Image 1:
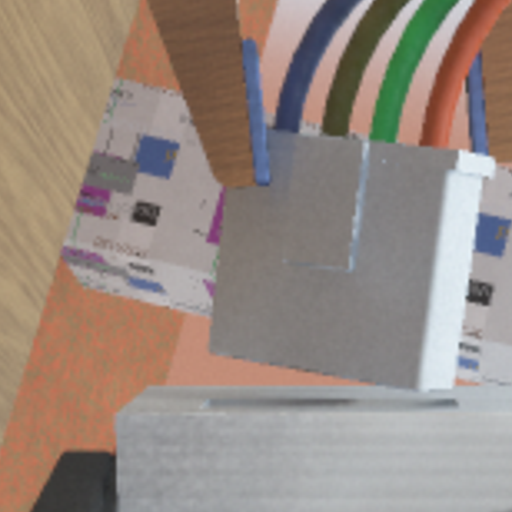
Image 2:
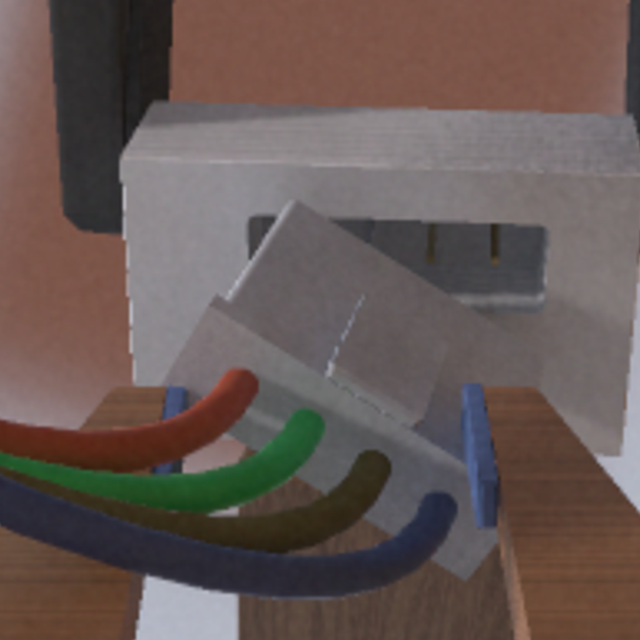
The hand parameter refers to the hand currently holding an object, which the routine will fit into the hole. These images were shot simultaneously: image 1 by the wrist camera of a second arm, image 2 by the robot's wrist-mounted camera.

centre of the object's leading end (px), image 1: (327, 371)
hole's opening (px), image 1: (330, 402)
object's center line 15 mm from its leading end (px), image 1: (345, 233)
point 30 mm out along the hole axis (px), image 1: (329, 115)
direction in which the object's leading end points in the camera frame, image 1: [-0.13, 0.97, 0.19]
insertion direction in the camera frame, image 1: [0.00, 0.98, 0.19]
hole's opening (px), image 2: (396, 264)
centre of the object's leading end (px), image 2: (397, 311)
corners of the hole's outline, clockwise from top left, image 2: (247, 214), (550, 225), (544, 314), (249, 302)
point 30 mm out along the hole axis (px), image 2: (376, 429)
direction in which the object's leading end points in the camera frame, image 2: [0.22, -0.42, 0.88]
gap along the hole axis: 3.1 mm
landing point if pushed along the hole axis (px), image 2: (399, 296)
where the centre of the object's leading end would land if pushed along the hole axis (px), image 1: (328, 399)
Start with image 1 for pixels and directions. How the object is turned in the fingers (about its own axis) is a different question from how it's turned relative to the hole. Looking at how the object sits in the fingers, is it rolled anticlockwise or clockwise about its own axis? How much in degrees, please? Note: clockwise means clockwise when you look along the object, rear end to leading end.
29.5° clockwise
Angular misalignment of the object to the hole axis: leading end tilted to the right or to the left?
left
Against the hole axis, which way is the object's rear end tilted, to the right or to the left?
right
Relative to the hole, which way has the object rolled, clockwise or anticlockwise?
clockwise
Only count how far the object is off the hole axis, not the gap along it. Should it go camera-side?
Yes.
